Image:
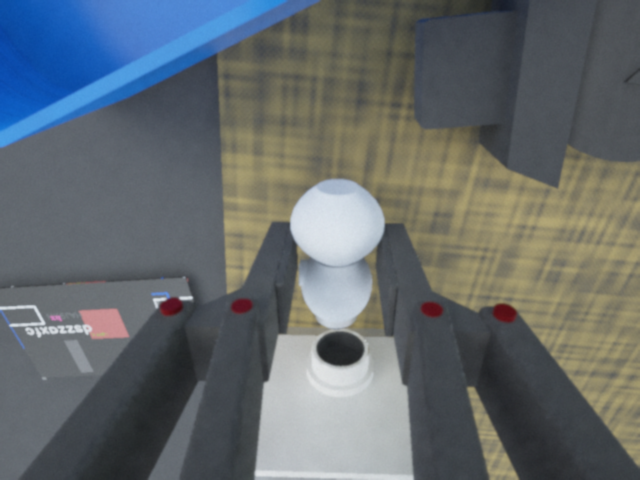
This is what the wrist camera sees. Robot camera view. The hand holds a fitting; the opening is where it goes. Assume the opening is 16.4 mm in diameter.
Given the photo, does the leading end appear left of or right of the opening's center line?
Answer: Left
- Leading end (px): x=335, y=322
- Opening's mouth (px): x=340, y=347
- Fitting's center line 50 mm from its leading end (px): x=337, y=188
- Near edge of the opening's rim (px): x=340, y=365
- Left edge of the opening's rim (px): x=317, y=347
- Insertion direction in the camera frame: [0.00, 0.87, 0.49]
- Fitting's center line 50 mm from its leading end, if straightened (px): x=337, y=188
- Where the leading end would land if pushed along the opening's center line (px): x=335, y=347
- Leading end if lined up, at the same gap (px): x=340, y=323
